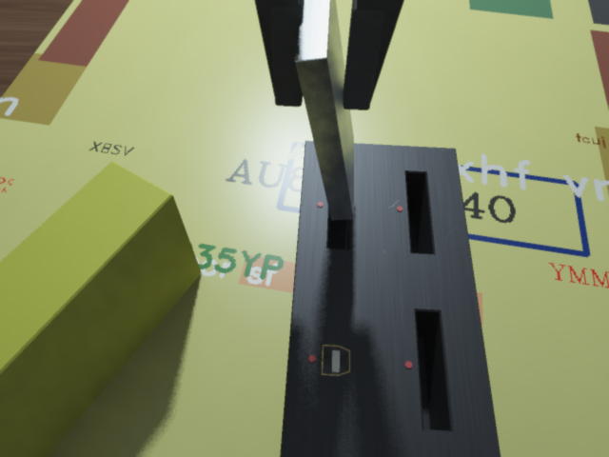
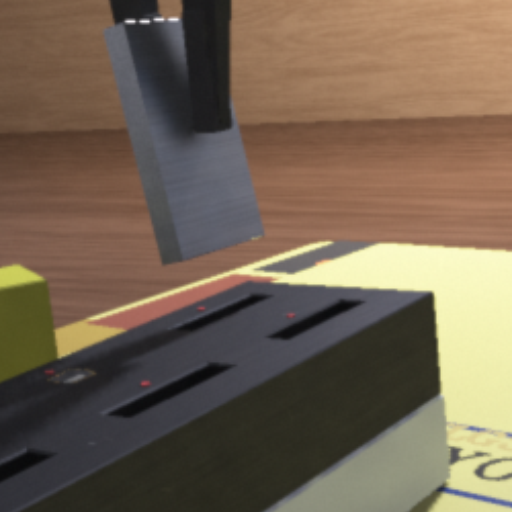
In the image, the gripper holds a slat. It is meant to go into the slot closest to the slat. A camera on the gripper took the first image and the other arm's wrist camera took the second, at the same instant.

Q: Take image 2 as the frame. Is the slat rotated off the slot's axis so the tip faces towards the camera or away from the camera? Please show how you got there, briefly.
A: If it were straight, the slat would be seen about 79° from end-on
It's seen about 87° from end-on
Its tail end leans 87 - 79 = 8° away from the camera, so its tip points towards the camera
Final answer: Towards
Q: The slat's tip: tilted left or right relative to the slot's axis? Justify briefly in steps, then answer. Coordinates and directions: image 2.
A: Tip at [215, 250]
50 mm back along its center line: [167, 56]
If it were straight, that would be at [193, 50]
The difference has a component of 26.6 px left
At about 4.04 px/mm, that's 26.6 / 4.04 = 6.6 mm
Its tail end leans asin(6.6 / 50) = 8° that way, so its tip points right
Final answer: Right
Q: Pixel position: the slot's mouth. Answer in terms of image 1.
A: [339, 205]
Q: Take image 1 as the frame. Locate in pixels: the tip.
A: [343, 177]
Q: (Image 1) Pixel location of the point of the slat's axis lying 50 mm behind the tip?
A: [320, 45]
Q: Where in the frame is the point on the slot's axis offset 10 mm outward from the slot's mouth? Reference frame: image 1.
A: [342, 188]
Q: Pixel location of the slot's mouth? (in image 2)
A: [222, 311]
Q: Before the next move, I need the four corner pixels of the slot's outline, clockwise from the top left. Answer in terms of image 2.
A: [168, 328], [250, 294], [272, 295], [192, 330]
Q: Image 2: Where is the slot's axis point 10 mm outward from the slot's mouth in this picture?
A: [218, 273]
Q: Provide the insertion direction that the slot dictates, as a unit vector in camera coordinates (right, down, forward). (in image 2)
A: [0.10, 0.97, 0.23]
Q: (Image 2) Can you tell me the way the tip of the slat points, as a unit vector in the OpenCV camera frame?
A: [0.24, 0.97, 0.09]
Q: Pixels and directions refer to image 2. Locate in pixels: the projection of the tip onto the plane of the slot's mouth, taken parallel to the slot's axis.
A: [222, 311]
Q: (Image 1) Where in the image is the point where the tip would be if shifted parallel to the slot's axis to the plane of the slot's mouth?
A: [339, 205]
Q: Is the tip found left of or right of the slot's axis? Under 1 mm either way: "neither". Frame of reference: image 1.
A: neither
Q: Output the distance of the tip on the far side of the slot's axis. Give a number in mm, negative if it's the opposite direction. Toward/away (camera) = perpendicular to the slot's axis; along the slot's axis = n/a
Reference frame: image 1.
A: 0.0
